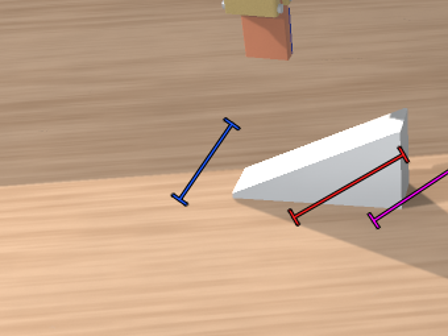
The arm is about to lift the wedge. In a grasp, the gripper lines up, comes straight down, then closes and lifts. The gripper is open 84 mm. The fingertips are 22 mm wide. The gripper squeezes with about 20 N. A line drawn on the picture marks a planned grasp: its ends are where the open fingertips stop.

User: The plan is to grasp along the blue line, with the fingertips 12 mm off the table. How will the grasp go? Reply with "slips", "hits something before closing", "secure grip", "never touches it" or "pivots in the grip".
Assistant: never touches it
